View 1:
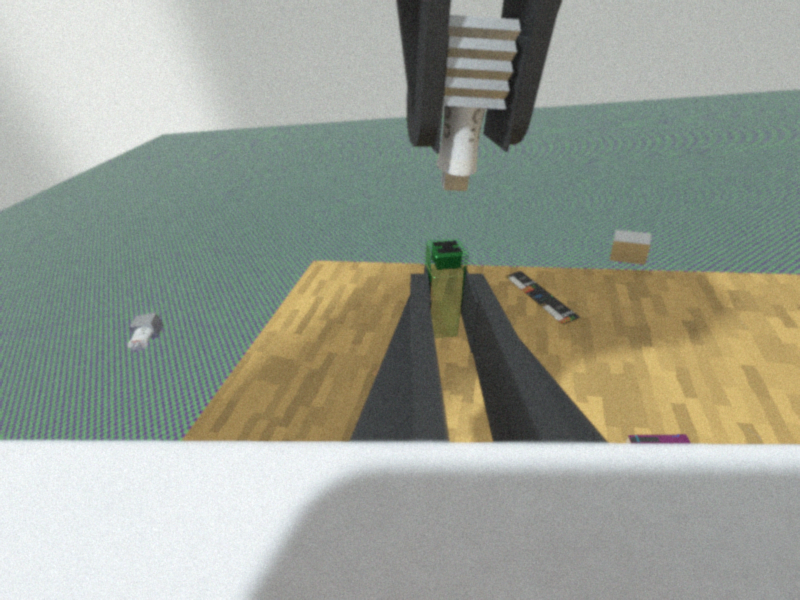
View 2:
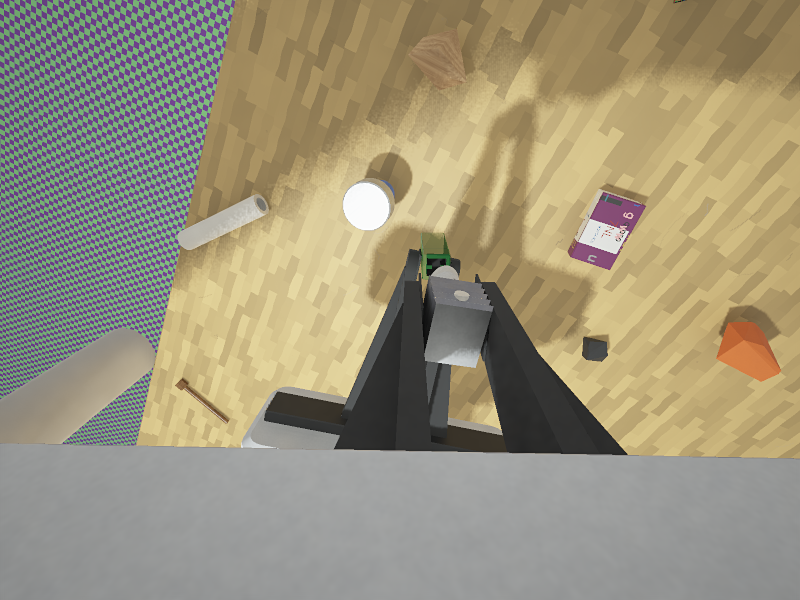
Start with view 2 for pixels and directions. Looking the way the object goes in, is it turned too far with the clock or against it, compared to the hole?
With it

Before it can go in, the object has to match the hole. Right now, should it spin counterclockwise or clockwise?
counterclockwise

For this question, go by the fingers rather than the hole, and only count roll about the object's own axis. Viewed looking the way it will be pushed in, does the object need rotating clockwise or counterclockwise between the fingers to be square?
counterclockwise

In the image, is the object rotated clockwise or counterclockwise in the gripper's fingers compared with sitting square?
clockwise

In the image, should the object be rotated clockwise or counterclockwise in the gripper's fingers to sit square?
counterclockwise

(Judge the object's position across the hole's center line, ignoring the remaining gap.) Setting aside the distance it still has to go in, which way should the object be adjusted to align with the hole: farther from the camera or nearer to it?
Farther

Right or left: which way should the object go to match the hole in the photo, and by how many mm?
Left, 1 mm

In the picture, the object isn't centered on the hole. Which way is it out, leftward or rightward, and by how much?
Rightward, 1 mm

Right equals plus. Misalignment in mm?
1 mm

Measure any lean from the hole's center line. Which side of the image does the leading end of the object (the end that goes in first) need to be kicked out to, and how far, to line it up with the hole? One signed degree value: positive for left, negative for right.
-1.7°
